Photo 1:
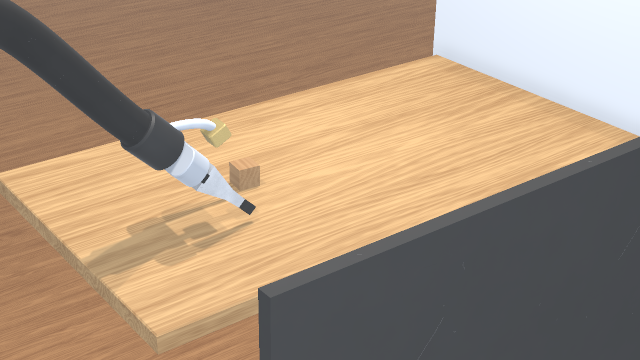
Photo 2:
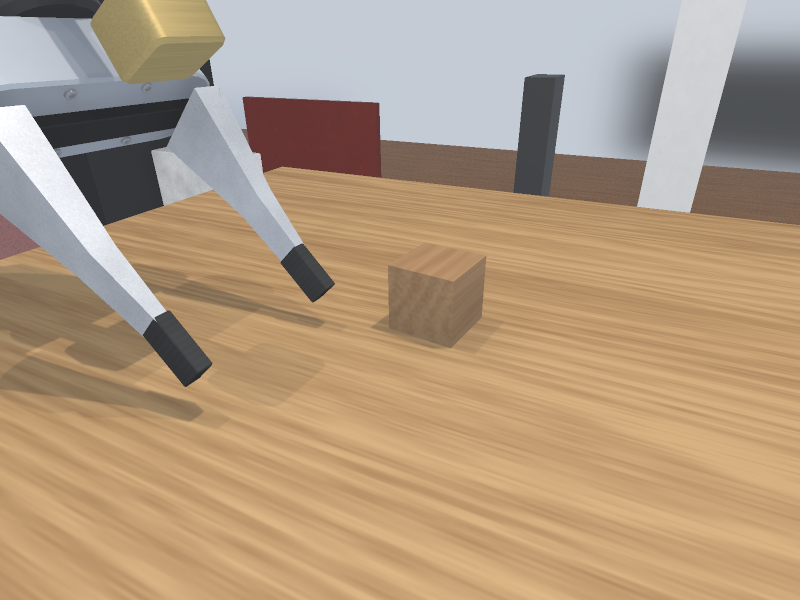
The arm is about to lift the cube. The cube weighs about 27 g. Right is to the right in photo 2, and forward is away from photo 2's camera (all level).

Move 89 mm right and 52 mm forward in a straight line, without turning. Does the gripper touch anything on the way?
Yes
